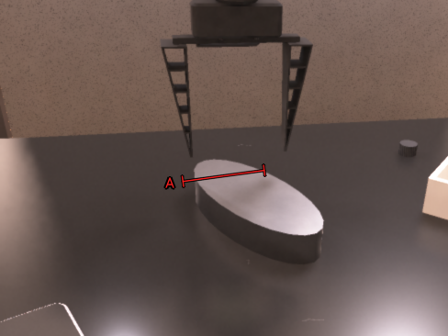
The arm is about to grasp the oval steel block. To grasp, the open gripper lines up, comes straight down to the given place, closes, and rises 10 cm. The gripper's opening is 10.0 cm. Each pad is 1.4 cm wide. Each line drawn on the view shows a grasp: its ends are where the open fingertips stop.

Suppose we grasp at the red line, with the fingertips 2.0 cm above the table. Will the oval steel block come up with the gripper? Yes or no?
No
